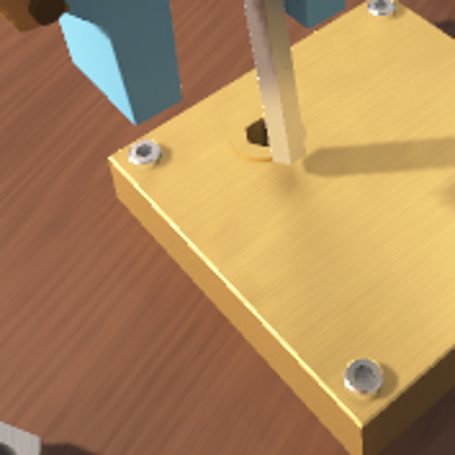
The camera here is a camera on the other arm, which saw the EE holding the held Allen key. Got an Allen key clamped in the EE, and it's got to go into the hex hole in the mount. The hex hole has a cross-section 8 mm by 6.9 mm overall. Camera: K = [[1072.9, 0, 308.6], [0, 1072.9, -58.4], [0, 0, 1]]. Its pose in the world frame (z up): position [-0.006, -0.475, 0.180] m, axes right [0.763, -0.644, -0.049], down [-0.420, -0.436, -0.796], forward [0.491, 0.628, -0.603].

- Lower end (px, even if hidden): (288, 151)
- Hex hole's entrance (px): (263, 132)
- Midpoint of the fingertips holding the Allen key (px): (213, 33)
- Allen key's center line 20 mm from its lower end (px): (276, 80)
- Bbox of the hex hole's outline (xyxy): [245, 118, 281, 146]
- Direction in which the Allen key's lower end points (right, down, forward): [0.09, 0.77, 0.63]
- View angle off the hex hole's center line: 43 degrees
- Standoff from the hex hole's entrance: 2.9 mm
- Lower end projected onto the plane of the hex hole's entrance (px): (289, 161)
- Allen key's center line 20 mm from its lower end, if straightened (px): (281, 77)

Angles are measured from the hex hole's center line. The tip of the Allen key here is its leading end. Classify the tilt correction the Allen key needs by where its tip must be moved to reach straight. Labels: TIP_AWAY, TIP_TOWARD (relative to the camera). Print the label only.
TIP_TOWARD

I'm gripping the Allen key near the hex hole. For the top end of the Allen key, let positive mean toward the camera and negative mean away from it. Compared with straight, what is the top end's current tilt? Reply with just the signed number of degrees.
2

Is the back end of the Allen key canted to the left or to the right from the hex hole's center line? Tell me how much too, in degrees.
3 degrees left

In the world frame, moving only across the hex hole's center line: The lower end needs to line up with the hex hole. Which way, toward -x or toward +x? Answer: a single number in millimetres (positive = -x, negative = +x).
-1.1

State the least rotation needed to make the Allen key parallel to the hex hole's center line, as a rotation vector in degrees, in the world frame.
[0, 3, 0]

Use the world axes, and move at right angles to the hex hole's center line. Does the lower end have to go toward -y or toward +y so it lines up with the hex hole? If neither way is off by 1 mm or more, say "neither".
+y

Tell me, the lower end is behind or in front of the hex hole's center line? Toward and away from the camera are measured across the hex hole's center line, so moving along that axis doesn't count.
In front

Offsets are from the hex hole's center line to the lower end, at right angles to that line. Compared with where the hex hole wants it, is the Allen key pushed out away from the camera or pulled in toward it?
Pulled in
